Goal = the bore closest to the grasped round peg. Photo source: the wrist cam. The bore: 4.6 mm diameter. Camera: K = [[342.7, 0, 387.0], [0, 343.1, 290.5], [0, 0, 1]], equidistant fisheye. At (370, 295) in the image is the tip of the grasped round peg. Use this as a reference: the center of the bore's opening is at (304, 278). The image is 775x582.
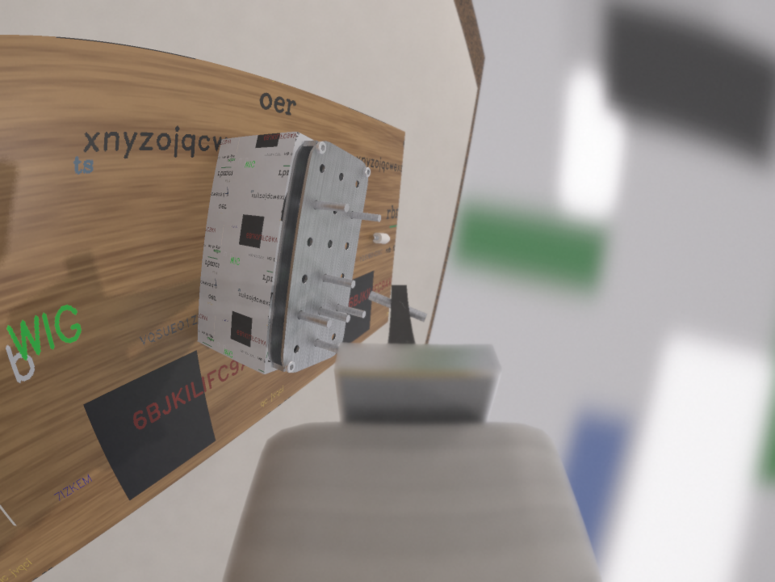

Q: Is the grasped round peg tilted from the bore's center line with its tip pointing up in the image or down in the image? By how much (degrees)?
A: up, 9°

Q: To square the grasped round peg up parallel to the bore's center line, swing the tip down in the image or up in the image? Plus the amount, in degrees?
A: down, 9°

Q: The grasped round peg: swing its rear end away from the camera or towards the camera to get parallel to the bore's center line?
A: towards

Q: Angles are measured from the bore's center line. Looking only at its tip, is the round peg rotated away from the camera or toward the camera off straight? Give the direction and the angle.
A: Toward the camera, 15°
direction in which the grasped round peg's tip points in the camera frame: [-0.92, -0.38, 0.12]
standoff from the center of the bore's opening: 38.1 mm
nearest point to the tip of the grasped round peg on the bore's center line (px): (370, 294)
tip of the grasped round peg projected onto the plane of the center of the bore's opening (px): (305, 279)
